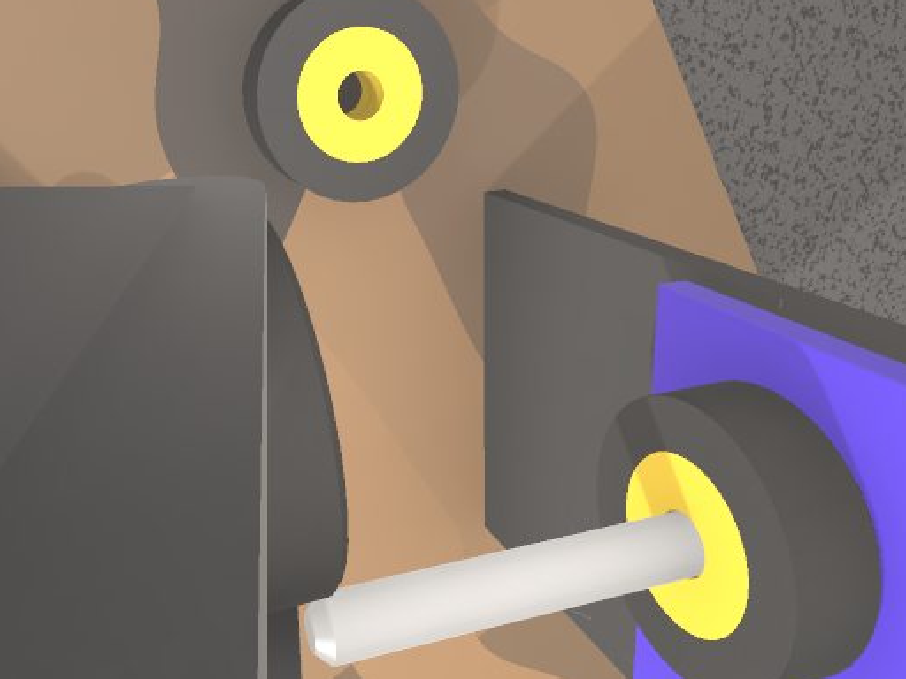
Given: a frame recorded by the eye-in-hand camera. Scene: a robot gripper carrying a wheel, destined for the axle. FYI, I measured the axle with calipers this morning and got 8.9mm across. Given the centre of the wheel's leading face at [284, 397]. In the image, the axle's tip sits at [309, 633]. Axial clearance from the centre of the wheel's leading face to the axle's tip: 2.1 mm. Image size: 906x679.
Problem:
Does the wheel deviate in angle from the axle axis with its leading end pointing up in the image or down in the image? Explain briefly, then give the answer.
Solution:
Leading end at [284, 397]
10 mm back along its center line: [190, 418]
If it were straight, that would be at [190, 413]
The difference has a component of 4.0 px down in the image
At about 9.74 px/mm, that's 4.0 / 9.74 = 0.4 mm
Its rear end leans asin(0.4 / 10) = 2° that way, so its leading end points up in the image
Answer: Up
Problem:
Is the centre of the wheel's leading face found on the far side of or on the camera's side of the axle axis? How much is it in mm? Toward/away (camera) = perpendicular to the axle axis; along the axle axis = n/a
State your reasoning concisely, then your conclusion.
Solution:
Leading end at [284, 397], axle at [309, 633]
Gap along the axis ≈ 2.1 mm
Pushed straight on, it lands at [304, 394]
Its miss has a component of 41.9 px towards the camera
Scale that way ≈ 1.87 px/mm
Offset = 41.9 / 1.87 = 22.4 mm
Answer: Camera's side, 22.4 mm
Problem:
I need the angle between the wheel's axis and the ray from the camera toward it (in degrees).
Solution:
79°
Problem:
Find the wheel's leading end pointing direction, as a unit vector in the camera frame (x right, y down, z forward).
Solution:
[0.95, -0.20, 0.23]
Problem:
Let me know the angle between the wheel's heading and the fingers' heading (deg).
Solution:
72°
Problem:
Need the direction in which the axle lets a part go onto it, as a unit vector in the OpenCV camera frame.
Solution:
[0.96, -0.15, 0.25]
